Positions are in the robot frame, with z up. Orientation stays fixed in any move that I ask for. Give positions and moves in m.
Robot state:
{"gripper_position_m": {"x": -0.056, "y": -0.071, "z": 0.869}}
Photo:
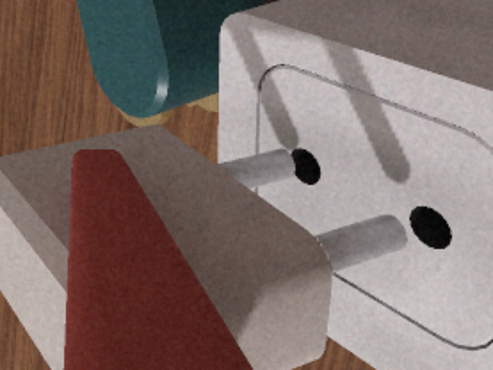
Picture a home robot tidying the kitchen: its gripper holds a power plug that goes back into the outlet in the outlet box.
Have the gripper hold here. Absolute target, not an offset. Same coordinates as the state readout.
{"x": -0.056, "y": -0.071, "z": 0.869}
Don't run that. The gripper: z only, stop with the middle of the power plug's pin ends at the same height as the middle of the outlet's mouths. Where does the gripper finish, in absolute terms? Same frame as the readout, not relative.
{"x": -0.056, "y": -0.071, "z": 0.866}
